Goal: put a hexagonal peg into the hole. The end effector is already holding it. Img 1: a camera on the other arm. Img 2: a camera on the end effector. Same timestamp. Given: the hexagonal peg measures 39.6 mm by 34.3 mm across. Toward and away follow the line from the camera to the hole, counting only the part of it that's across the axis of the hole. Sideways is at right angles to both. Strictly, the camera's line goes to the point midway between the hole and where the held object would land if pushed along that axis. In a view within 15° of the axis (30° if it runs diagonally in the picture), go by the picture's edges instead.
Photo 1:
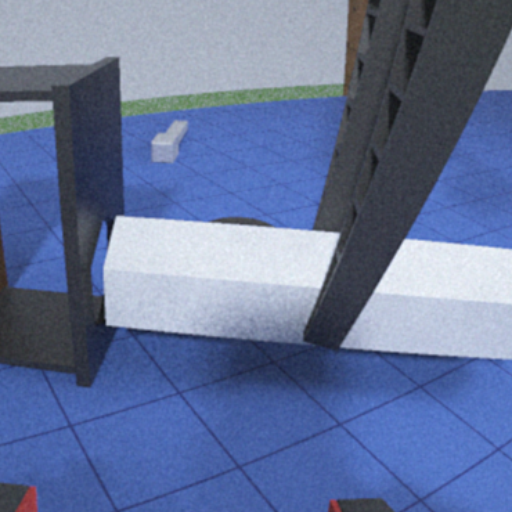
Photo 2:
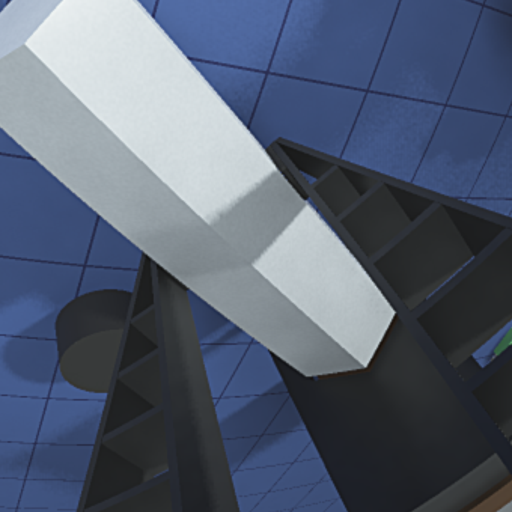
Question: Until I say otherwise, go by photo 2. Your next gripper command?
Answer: It's lined up and straight, so slide it straight in.
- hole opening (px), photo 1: [107, 271]
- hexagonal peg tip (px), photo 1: [118, 271]
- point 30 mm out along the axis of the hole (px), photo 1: [197, 278]
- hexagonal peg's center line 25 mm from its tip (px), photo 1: [193, 278]
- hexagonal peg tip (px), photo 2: [338, 324]
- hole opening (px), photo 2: [342, 327]
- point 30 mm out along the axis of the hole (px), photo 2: [302, 290]
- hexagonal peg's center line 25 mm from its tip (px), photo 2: [304, 292]
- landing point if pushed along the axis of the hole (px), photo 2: [342, 328]
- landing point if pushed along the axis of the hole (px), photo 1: [107, 270]
